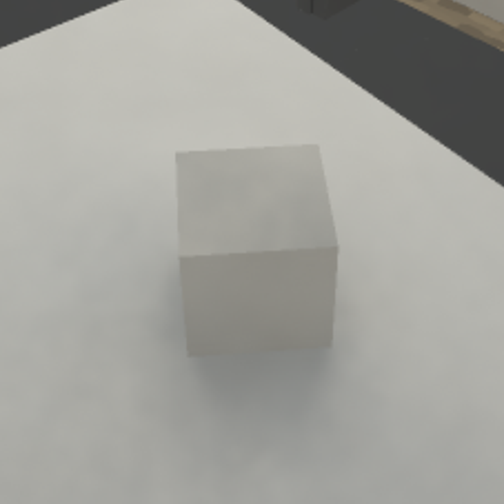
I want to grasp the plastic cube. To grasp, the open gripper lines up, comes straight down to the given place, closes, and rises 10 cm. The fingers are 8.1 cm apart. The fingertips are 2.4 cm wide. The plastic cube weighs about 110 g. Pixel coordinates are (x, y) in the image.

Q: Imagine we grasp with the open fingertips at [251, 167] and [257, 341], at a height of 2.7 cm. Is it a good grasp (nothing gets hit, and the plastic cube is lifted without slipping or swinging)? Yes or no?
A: Yes
